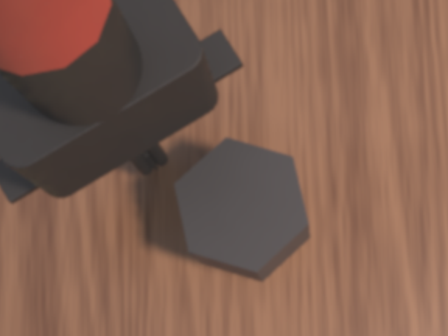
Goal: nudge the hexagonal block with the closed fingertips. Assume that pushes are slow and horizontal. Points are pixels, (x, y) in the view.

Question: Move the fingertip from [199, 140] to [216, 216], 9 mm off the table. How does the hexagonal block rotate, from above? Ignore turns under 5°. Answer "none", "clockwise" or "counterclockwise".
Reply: counterclockwise
